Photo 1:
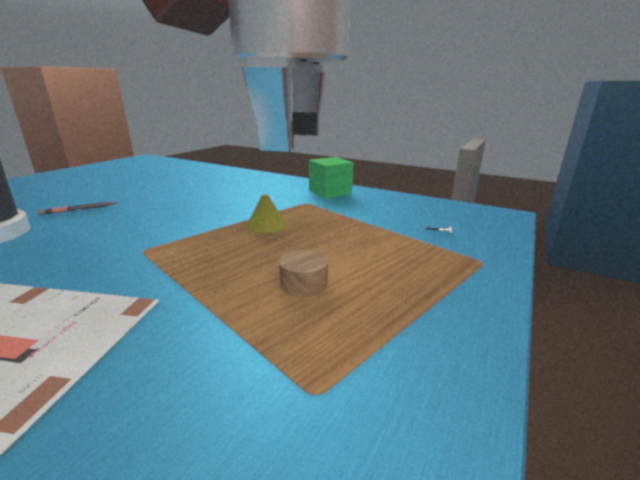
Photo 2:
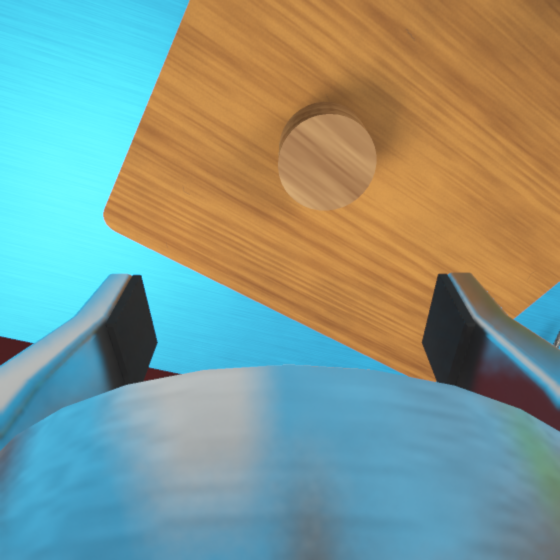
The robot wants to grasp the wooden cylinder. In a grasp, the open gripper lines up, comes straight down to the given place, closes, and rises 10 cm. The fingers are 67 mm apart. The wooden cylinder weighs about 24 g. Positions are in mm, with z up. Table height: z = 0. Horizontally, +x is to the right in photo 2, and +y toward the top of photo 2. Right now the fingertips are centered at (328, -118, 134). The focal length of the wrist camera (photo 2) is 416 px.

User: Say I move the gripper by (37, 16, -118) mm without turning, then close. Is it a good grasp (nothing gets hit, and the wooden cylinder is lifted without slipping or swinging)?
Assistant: No
